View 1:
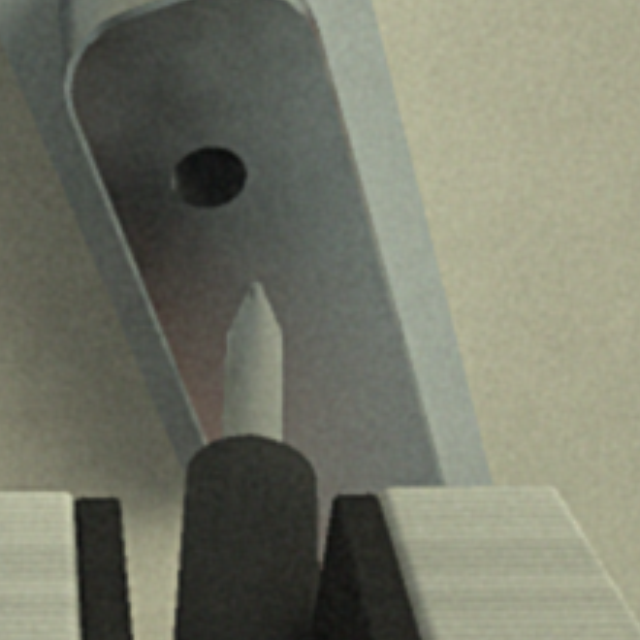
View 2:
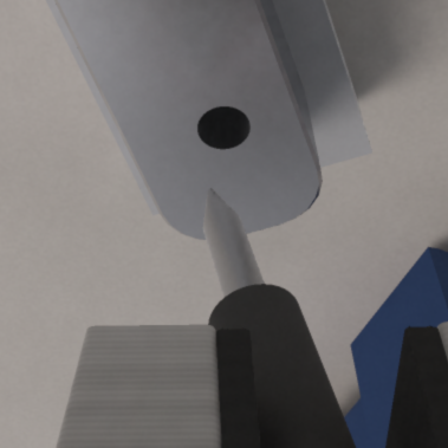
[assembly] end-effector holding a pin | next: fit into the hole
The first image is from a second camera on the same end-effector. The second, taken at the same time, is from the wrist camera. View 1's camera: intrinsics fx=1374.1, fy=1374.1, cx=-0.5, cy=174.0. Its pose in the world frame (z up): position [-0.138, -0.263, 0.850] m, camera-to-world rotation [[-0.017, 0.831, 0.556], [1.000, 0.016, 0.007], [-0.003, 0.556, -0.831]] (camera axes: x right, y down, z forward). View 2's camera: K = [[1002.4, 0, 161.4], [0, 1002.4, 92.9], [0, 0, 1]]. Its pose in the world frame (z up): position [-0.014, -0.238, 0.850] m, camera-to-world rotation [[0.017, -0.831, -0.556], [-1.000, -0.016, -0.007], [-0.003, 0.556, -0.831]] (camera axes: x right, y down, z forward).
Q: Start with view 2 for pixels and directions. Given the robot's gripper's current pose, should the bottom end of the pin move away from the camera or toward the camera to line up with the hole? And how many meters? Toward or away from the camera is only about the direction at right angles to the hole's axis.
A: away, 0.0012 m
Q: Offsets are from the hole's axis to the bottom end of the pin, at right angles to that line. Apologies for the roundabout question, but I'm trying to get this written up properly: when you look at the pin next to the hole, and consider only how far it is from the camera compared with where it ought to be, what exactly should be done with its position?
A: Move it farther from the camera
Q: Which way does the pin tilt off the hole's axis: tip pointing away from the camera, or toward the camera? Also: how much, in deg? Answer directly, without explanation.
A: away, 2°
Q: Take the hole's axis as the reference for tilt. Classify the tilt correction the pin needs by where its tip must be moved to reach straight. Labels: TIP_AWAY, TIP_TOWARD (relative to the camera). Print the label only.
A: TIP_TOWARD
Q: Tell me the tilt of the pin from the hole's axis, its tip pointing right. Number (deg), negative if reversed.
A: -10
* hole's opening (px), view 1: (209, 177)
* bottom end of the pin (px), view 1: (256, 284)
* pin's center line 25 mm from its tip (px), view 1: (248, 571)
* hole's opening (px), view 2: (223, 128)
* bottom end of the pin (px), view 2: (210, 190)
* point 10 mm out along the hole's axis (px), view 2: (228, 185)
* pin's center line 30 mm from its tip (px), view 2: (292, 431)
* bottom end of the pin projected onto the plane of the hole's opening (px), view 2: (206, 120)
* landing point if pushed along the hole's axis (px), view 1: (233, 189)
